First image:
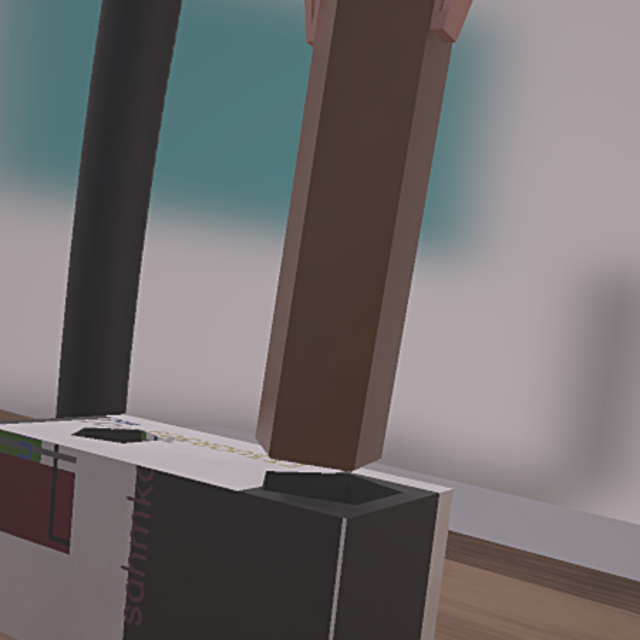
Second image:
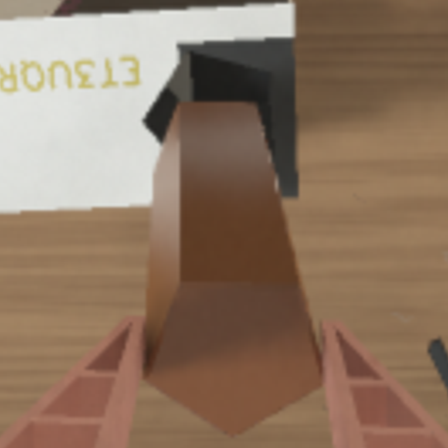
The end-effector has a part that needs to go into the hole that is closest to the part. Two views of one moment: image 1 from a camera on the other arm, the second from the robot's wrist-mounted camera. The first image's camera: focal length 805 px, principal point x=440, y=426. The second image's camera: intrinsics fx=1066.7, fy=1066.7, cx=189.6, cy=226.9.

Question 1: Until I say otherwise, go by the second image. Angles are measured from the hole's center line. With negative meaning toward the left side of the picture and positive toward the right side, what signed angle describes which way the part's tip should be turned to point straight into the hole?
+3°

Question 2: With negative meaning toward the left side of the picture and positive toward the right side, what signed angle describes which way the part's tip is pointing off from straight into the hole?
-3°

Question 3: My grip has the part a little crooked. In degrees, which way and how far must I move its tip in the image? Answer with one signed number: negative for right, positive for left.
-3°

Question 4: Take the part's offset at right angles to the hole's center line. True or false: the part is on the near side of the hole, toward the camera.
False

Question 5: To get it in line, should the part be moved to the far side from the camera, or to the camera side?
To the camera side, 6.8 mm.

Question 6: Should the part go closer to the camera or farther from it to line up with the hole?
Closer

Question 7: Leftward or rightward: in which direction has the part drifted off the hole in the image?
Rightward

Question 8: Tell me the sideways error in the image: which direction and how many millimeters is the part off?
Right, 0.8 mm

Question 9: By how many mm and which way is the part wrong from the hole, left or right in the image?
0.8 mm right

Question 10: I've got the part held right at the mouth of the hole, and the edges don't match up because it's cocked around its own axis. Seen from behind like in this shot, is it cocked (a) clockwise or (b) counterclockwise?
b
